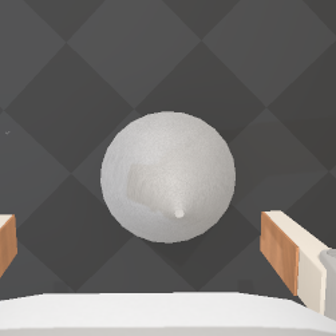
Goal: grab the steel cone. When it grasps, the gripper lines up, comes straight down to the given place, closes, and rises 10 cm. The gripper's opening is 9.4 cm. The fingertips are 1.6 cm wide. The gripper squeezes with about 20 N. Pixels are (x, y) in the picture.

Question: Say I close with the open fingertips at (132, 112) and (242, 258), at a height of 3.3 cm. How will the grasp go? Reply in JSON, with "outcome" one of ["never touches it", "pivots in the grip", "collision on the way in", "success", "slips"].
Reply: {"outcome": "slips"}
